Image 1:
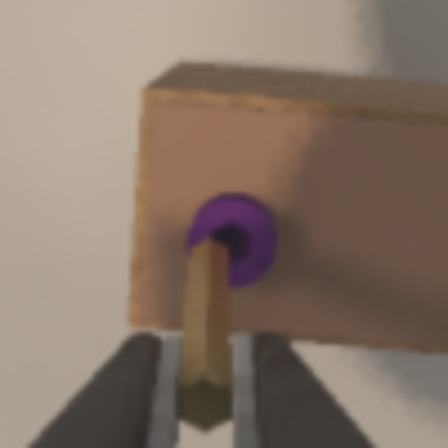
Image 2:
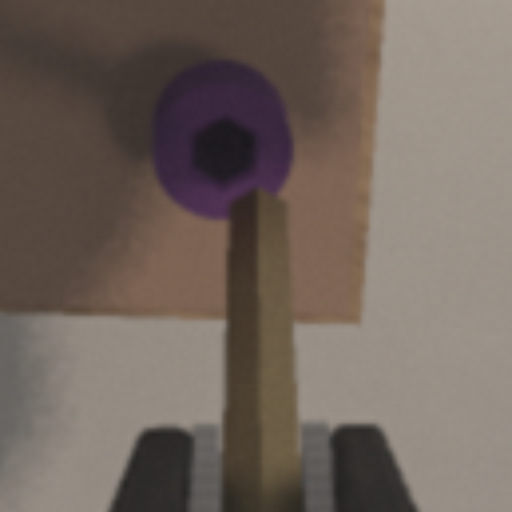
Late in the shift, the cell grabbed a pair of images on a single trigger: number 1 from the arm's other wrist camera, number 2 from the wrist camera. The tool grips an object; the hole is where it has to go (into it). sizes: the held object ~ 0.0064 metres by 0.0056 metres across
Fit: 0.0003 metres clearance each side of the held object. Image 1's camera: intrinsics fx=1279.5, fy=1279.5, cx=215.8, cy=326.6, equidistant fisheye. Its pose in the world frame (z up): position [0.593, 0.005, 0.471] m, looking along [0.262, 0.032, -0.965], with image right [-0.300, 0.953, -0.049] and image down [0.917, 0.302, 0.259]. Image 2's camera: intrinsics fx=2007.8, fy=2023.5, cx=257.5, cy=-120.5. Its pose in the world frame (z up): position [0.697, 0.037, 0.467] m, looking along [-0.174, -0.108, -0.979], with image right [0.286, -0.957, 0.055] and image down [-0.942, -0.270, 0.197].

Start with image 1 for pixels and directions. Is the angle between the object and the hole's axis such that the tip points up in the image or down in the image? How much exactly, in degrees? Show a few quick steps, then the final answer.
Tip at (209, 258)
50 mm back along its center line: (206, 353)
If it were straight, that would be at (184, 352)
The difference has a component of 1.1 px down in the image
At about 8.63 px/mm, that's 1.1 / 8.63 = 0.1 mm
Its back end leans asin(0.1 / 50) = 0° that way
Final answer: 0 degrees
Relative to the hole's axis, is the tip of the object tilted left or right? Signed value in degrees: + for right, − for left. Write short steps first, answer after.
Tip at (209, 258)
50 mm back along its center line: (206, 353)
If it were straight, that would be at (184, 352)
The difference has a component of 22.2 px right
At about 8.97 px/mm, that's 22.2 / 8.97 = 2.5 mm
Its back end leans asin(2.5 / 50) = 3° that way, so its tip points left
Final answer: -3
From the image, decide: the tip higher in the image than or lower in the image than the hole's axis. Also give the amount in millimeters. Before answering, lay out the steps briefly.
Tip at (209, 258), hole at (231, 245)
Gap along the axis ≈ 15.9 mm
Pushed straight in, it lands at (214, 238)
Its miss has a component of 6.3 px up in the image
Scale that way ≈ 6.08 px/mm
Offset = 6.3 / 6.08 = 1.0 mm
Final answer: 1.0 mm higher
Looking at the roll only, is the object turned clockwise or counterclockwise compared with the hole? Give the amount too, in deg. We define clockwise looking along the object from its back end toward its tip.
4 degrees counterclockwise
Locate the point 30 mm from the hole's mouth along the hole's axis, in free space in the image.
(223, 287)
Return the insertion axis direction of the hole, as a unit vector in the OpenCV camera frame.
[0.05, -0.26, 0.96]
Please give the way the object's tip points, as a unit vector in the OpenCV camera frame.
[0.00, -0.26, 0.97]
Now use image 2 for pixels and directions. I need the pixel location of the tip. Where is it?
(257, 216)
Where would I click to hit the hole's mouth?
(222, 152)
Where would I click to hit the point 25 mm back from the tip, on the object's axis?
(259, 325)
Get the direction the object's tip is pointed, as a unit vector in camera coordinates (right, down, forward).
[-0.01, -0.20, 0.98]
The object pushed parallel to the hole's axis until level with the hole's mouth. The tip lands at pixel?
(249, 161)
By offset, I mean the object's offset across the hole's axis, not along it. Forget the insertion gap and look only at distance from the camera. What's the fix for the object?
Move it toward the camera.
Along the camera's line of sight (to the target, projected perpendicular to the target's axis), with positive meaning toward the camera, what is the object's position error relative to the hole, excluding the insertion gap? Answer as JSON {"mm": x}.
{"mm": -1.3}
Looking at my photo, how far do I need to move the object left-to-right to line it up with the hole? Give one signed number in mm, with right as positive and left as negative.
-2.6 mm
